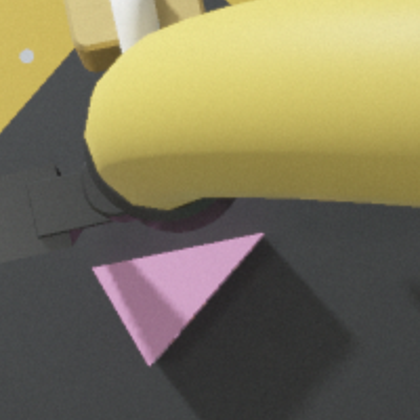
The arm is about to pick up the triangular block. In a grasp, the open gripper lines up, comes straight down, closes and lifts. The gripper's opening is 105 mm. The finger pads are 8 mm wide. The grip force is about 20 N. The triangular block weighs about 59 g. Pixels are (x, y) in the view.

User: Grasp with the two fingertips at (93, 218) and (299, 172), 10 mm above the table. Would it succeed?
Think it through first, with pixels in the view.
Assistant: Way in: clear.
Between the pads: nothing. They close 21 mm to the side of it.
Answer: No.
